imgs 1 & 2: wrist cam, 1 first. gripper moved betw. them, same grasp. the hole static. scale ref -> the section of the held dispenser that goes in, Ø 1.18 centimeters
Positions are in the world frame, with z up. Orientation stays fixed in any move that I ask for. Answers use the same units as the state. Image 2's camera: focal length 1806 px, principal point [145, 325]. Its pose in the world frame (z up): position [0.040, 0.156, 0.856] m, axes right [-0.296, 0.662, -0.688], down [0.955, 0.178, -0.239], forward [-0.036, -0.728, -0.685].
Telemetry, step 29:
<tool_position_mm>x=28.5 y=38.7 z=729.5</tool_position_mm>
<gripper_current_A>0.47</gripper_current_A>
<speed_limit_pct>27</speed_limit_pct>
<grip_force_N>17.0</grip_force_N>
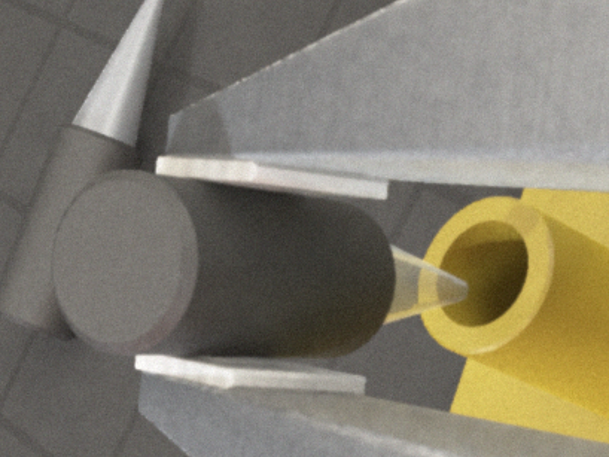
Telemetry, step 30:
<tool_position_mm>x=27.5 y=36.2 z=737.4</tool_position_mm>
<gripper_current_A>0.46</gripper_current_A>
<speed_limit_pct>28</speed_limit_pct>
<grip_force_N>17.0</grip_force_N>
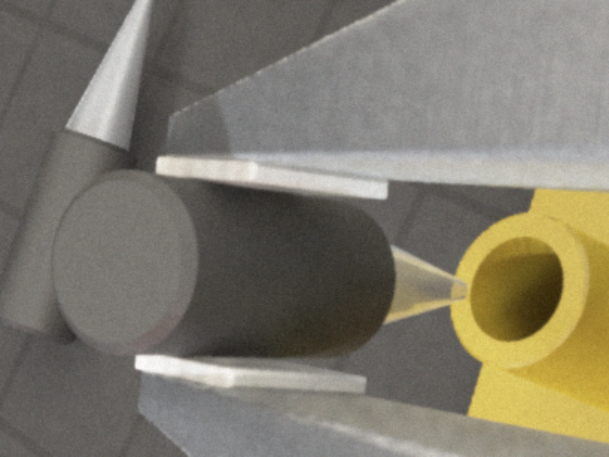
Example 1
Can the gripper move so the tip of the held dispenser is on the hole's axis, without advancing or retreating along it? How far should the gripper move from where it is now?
x=-2.7 y=0.8 z=0.0

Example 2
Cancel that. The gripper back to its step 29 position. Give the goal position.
x=28.5 y=38.7 z=729.5
